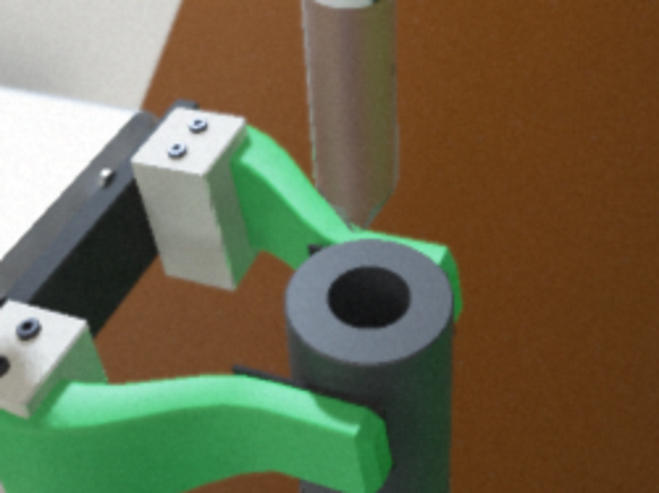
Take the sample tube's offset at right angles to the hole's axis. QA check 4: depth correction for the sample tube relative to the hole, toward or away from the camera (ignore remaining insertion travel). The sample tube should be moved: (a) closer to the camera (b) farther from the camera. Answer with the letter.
b
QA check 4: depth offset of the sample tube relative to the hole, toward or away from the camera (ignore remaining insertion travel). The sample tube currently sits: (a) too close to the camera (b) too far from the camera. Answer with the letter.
a
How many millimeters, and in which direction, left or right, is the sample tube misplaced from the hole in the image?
1.3 mm, left
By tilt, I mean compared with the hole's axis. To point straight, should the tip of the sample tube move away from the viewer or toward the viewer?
toward
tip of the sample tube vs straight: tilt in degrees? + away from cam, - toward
+8°
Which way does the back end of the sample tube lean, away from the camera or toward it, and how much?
Toward the camera, 8 degrees.
